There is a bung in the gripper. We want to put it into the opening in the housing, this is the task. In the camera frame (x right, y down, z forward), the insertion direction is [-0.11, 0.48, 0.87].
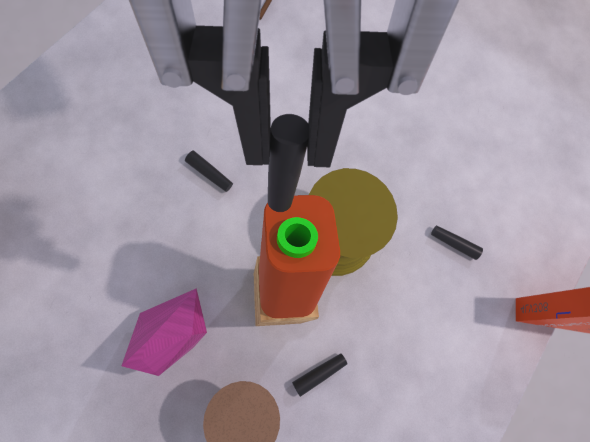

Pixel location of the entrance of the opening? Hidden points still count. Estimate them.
(297, 235)
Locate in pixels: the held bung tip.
(279, 201)
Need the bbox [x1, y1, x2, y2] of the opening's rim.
[284, 223, 310, 246]
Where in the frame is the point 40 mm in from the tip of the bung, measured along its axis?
(289, 136)
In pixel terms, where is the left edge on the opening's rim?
(285, 232)
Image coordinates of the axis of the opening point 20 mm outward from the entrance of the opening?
(303, 213)
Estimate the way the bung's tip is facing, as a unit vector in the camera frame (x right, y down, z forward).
[-0.11, 0.46, 0.88]
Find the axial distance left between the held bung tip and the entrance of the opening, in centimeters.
3.08 cm
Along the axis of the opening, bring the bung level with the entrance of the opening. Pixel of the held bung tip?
(274, 236)
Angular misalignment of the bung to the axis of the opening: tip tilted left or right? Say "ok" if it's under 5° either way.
ok
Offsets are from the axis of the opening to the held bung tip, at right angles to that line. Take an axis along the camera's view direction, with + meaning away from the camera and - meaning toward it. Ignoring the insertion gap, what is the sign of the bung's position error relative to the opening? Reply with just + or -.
-
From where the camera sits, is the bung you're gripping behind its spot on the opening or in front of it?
In front
